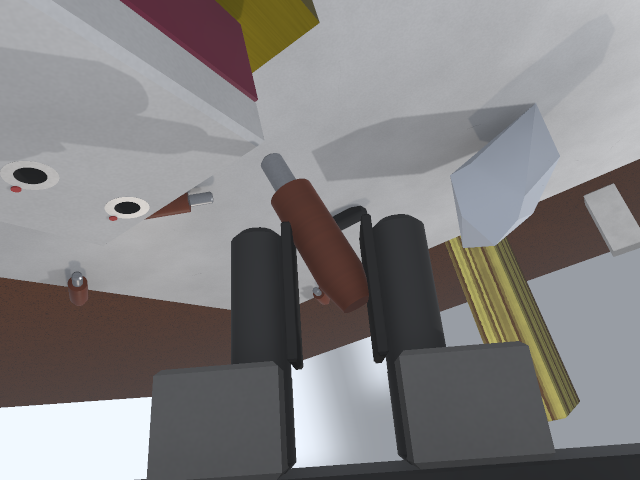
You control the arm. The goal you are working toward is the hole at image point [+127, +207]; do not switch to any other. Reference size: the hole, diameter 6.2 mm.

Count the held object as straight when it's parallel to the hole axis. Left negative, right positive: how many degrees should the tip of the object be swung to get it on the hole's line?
15°
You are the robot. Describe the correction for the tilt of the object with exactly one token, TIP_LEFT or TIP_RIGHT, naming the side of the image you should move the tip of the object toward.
TIP_RIGHT
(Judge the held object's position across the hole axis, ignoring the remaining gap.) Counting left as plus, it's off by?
-35.2 mm
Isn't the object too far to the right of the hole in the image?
Yes
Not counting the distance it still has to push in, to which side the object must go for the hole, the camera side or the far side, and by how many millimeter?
To the far side, 18.2 mm.
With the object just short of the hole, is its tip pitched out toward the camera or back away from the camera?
Back away from the camera
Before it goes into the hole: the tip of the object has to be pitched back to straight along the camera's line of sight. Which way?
Toward the lens
